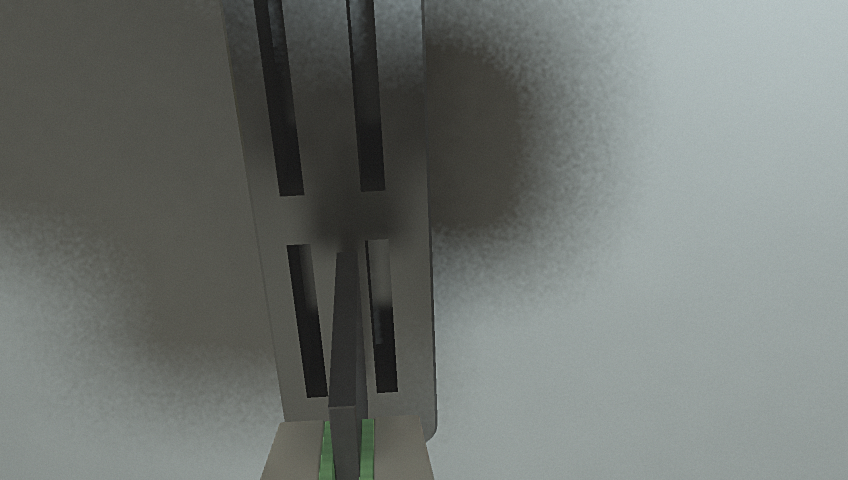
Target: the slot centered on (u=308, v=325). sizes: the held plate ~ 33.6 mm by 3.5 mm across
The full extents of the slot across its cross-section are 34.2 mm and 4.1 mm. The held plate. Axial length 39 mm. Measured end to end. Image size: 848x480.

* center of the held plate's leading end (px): [353, 332]
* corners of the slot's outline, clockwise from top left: [286, 245], [310, 243], [328, 396], [306, 398]
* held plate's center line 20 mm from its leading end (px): [351, 407]
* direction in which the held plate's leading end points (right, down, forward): [-0.06, -0.50, 0.86]
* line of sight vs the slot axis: 36 deg
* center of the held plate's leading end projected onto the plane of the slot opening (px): [353, 320]
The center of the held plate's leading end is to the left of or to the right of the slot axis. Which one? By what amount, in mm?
right, 8 mm
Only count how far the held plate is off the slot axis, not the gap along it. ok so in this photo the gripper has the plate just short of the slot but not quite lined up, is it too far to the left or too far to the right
too far to the right
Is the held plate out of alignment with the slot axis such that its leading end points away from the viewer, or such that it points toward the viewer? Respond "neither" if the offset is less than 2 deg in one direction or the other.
neither
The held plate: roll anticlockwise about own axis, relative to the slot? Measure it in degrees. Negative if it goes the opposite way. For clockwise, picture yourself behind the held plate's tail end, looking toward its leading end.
-1
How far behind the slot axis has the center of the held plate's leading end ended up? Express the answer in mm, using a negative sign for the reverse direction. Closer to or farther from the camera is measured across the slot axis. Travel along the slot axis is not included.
-2
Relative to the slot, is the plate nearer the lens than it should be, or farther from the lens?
Nearer
